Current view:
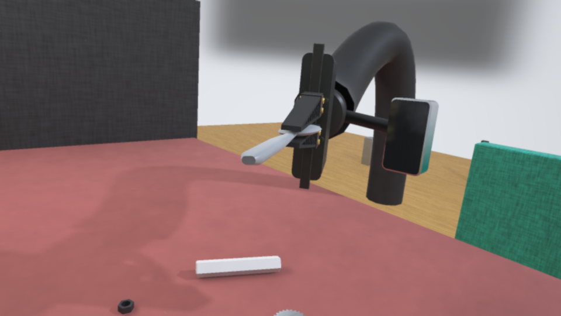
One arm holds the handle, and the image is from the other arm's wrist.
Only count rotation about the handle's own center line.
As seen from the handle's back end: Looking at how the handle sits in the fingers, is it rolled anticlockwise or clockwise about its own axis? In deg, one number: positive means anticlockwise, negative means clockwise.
-7.4

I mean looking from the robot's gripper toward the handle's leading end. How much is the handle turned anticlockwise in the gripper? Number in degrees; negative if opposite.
-7.4
